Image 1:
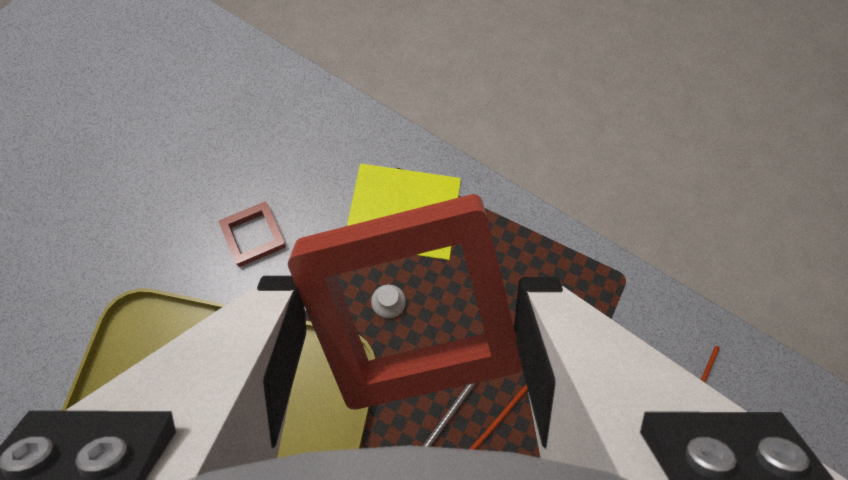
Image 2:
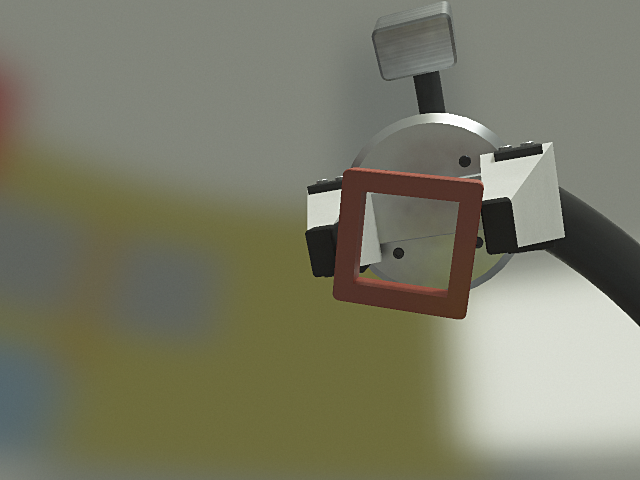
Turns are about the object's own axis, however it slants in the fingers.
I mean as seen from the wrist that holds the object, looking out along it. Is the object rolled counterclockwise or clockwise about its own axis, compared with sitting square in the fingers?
counterclockwise

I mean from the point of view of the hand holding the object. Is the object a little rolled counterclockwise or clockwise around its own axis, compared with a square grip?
counterclockwise
